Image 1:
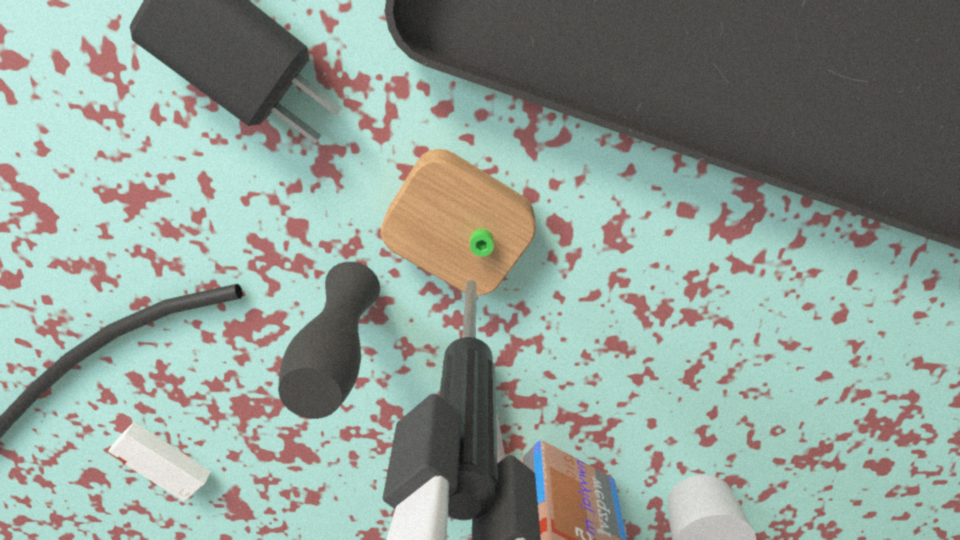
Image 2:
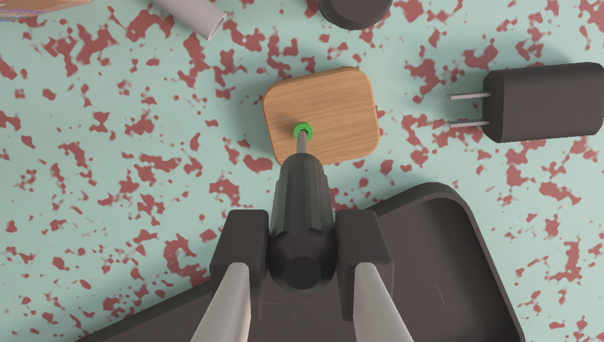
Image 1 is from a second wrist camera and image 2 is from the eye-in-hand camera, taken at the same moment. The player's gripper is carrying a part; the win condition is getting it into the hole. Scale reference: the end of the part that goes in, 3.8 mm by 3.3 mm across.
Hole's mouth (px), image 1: [481, 245]
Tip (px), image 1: [471, 284]
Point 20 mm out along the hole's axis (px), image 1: [480, 271]
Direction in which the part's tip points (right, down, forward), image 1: [-0.01, -0.43, 0.90]
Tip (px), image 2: [301, 134]
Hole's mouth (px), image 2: [303, 133]
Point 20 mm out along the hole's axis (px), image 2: [303, 144]
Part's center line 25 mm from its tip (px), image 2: [301, 153]
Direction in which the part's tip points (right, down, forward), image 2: [0.00, -0.34, 0.94]
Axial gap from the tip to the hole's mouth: 22.3 mm
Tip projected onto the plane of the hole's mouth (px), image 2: [302, 123]
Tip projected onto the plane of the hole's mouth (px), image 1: [473, 254]
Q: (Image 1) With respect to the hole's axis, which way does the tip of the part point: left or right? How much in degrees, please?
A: 1° left
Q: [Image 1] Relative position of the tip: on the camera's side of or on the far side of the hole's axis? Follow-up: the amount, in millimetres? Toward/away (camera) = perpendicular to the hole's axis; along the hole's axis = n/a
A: 3.7 mm to the far side
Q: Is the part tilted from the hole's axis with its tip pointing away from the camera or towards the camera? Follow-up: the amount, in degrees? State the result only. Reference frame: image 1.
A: 2° away
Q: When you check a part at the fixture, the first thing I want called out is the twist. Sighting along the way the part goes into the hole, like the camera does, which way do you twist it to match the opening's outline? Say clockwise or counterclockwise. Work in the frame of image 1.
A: counterclockwise
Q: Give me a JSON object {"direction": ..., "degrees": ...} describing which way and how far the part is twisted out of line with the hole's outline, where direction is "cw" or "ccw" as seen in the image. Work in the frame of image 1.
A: {"direction": "cw", "degrees": 13}
